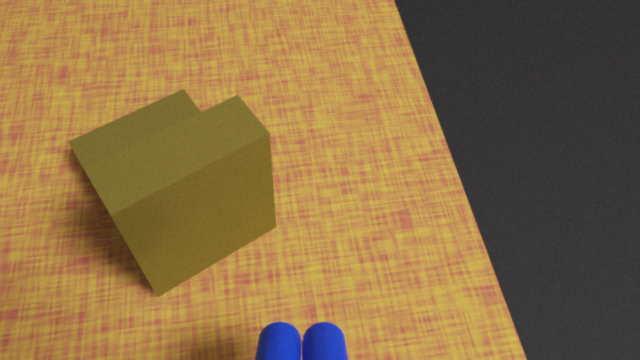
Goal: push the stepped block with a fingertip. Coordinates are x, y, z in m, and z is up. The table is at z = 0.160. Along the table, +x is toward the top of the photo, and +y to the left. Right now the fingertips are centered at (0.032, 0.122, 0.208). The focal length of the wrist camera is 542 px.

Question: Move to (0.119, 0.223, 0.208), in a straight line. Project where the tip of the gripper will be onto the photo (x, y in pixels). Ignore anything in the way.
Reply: (24, 100)

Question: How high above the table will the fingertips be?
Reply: 0.048 m

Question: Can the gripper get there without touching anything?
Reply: No.
